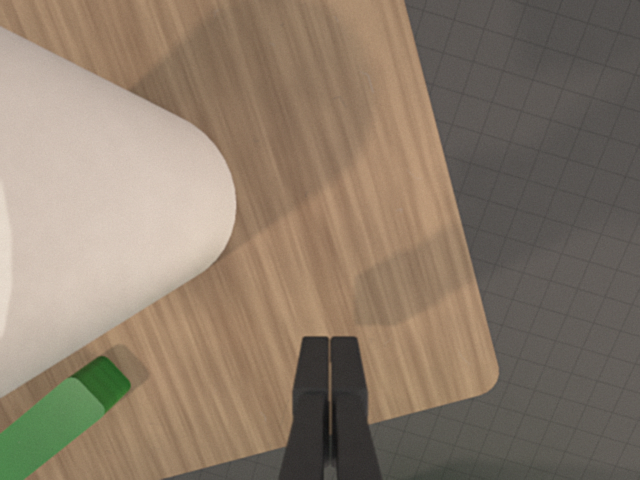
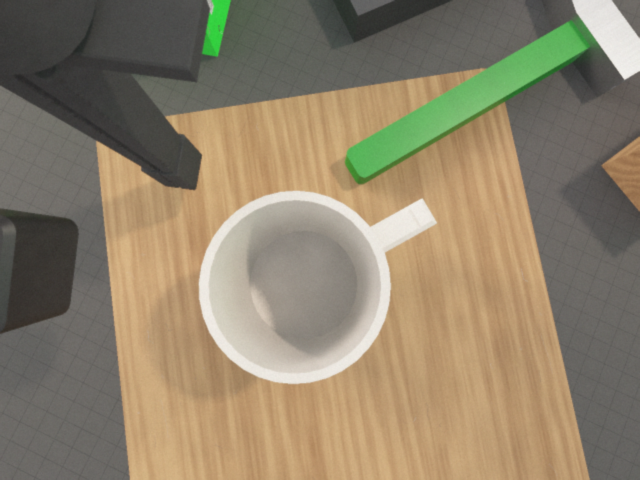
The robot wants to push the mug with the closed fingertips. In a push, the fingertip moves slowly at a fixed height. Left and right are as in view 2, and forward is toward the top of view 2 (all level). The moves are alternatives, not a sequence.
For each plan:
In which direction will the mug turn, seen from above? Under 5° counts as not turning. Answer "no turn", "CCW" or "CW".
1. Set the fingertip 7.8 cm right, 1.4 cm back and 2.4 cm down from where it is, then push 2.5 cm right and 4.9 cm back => CW
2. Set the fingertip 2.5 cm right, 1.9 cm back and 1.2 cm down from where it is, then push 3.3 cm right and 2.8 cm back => no turn
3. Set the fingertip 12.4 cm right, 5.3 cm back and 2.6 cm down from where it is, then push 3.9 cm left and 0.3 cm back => no turn
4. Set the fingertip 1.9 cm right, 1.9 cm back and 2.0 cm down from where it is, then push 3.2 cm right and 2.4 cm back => no turn
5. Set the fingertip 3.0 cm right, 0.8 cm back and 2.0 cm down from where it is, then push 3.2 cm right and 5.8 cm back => CCW
